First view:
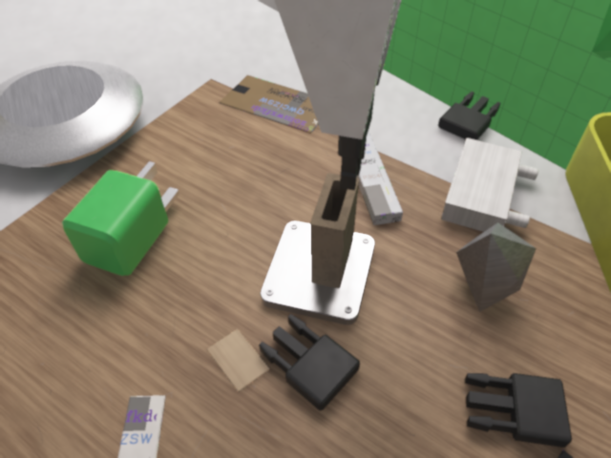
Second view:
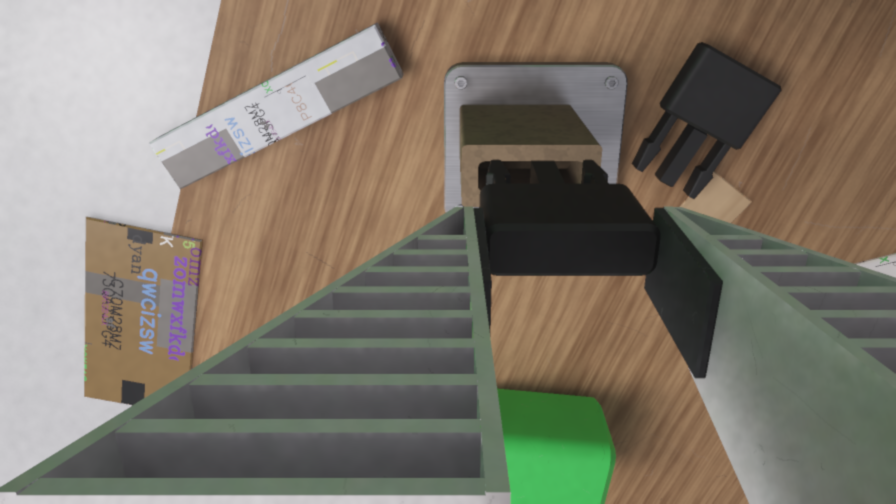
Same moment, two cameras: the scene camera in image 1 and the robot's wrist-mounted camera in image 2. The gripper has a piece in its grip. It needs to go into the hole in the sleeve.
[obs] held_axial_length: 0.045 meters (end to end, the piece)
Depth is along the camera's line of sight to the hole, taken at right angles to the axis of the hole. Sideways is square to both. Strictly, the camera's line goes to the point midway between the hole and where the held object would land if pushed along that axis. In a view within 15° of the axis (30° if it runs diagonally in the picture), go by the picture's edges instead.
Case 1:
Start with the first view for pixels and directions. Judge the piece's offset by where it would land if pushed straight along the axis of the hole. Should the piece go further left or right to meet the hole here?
left

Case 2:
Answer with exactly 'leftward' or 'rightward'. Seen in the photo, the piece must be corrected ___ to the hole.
leftward

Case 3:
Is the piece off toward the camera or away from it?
toward
